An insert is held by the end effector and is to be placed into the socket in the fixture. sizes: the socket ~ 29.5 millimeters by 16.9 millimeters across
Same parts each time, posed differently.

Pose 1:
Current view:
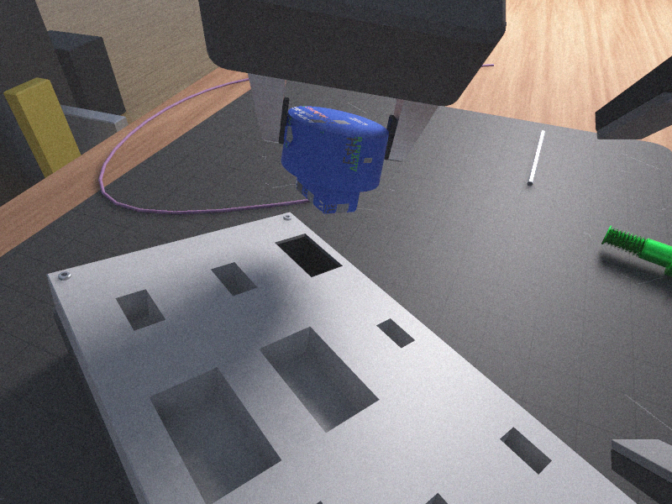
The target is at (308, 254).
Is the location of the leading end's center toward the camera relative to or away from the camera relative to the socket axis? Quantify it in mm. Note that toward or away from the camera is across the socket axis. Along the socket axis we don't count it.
away, 3.5 mm

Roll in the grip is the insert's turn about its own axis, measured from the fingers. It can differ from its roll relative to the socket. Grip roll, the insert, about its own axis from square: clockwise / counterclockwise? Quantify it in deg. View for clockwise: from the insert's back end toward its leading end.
counterclockwise, 26°

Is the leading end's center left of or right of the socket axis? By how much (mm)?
right, 4.2 mm
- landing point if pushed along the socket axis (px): (317, 251)
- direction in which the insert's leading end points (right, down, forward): [-0.17, 0.87, 0.46]

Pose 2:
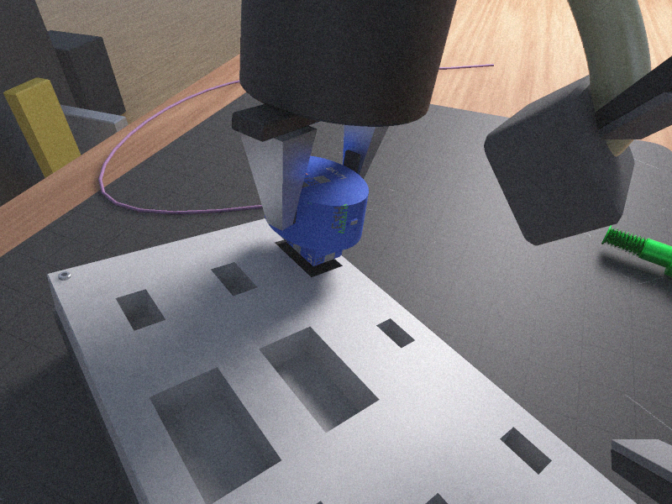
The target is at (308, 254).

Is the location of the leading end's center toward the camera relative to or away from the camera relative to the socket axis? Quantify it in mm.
away, 0.1 mm

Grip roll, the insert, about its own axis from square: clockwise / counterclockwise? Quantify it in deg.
clockwise, 18°

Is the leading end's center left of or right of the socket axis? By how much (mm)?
right, 0.1 mm
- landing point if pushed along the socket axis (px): (308, 253)
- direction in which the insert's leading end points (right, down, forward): [-0.14, 0.81, 0.56]

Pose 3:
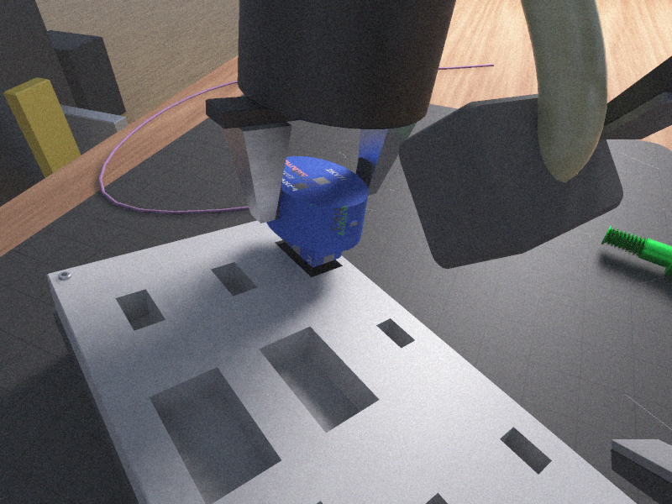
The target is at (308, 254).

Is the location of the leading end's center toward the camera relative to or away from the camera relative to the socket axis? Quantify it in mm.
0.0 mm

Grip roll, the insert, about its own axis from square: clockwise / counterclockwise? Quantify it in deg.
0°

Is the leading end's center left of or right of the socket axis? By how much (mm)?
0.0 mm
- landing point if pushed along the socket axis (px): (308, 254)
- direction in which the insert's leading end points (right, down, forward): [-0.14, 0.81, 0.56]

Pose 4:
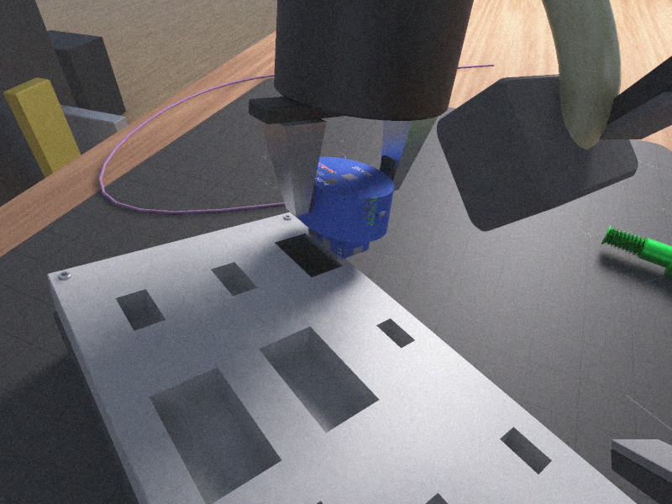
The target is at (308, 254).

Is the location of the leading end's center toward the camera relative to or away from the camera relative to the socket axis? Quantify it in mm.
away, 13.0 mm

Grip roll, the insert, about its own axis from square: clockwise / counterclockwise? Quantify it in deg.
0°

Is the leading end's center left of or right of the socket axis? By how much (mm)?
right, 13.5 mm
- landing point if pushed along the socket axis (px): (337, 243)
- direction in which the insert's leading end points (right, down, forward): [-0.11, 0.84, 0.52]

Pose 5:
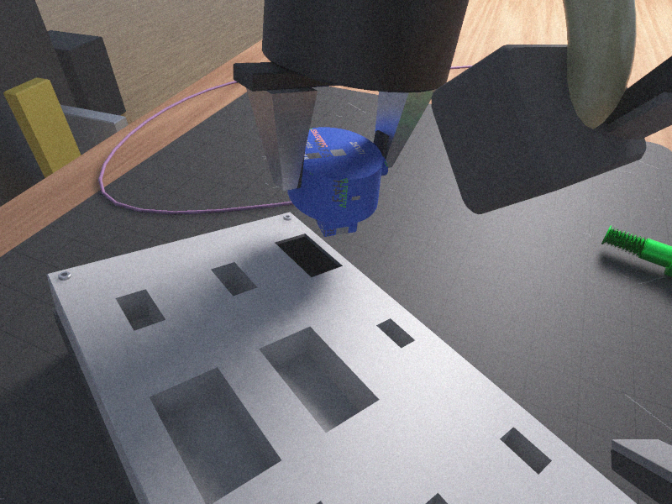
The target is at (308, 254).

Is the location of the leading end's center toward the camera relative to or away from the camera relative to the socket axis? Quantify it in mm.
away, 13.0 mm

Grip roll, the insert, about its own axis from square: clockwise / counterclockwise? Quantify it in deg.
clockwise, 19°

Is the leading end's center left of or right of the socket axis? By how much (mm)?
right, 8.3 mm
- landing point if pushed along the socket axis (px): (326, 241)
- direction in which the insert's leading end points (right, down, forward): [-0.07, 0.77, 0.63]

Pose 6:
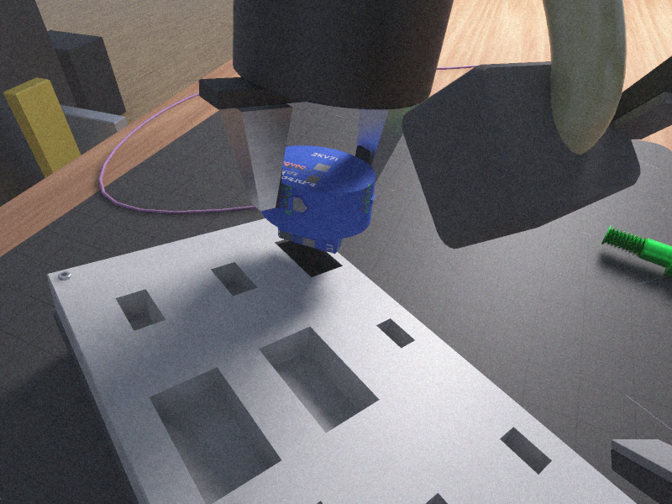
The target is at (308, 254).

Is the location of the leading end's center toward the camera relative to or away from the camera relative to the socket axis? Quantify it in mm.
toward, 1.5 mm

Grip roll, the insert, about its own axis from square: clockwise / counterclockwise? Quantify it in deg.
counterclockwise, 32°

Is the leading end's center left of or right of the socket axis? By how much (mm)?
right, 1.4 mm
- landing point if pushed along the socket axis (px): (310, 256)
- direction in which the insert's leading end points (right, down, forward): [-0.08, 0.79, 0.61]

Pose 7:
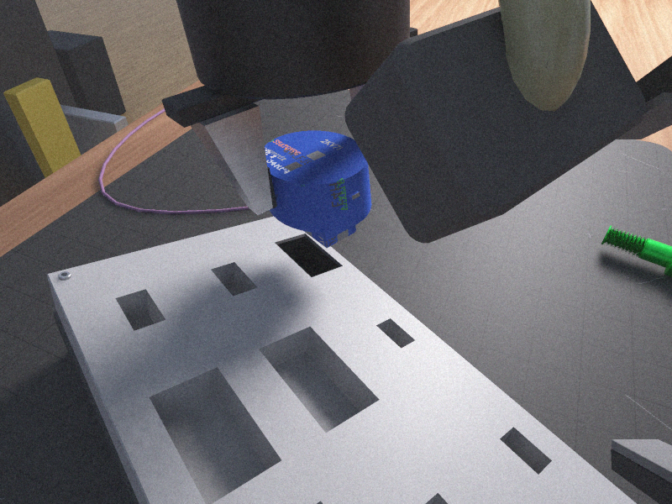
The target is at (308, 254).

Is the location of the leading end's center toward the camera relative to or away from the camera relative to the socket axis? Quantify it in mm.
toward, 5.3 mm

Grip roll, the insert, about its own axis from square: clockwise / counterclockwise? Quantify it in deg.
0°

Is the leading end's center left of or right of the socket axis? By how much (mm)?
right, 4.7 mm
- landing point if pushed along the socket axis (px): (316, 261)
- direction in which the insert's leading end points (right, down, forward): [0.09, 0.77, 0.63]

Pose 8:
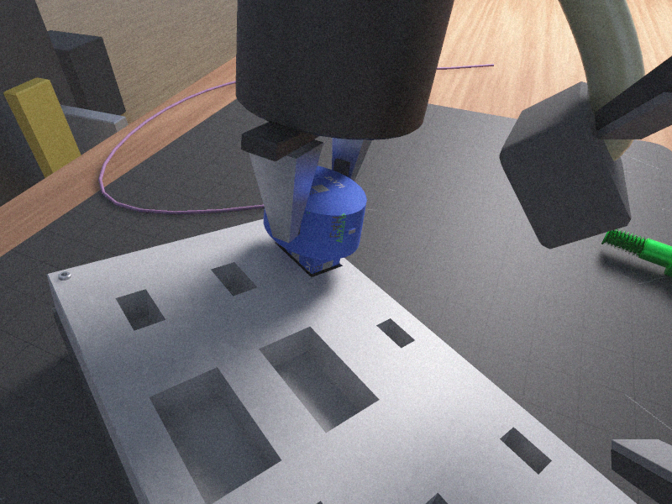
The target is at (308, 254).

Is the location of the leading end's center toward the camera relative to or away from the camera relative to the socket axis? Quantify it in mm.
toward, 0.1 mm

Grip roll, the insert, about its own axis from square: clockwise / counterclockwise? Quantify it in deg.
clockwise, 26°

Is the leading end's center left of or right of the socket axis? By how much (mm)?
left, 0.1 mm
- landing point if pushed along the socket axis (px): (307, 254)
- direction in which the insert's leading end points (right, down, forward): [-0.14, 0.81, 0.56]
